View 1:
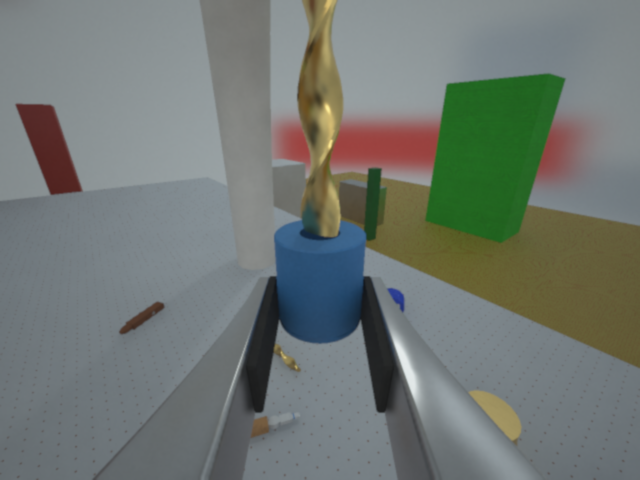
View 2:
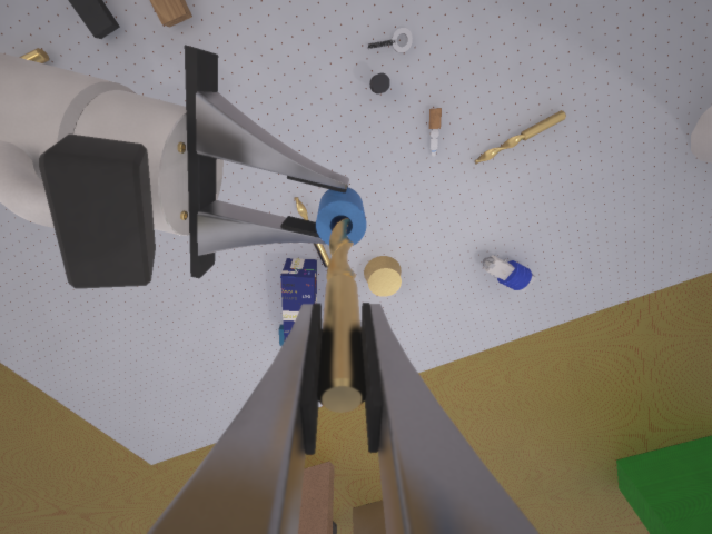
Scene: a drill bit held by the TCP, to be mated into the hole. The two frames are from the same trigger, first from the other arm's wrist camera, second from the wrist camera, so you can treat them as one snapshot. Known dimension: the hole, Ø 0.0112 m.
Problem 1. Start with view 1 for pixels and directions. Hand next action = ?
It's lined up and straight, so push it straight in.
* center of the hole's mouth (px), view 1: (320, 232)
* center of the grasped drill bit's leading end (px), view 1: (320, 231)
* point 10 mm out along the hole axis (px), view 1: (320, 196)
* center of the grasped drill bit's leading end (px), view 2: (341, 226)
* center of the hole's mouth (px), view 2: (341, 225)
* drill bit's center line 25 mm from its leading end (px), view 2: (341, 248)
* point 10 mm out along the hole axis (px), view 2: (341, 233)
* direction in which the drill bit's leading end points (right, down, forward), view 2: [-0.04, -0.49, 0.87]
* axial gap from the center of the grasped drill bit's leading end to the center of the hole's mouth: 0 mm
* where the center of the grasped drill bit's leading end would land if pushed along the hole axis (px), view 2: (341, 226)
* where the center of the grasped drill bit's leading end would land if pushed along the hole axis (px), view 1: (320, 232)
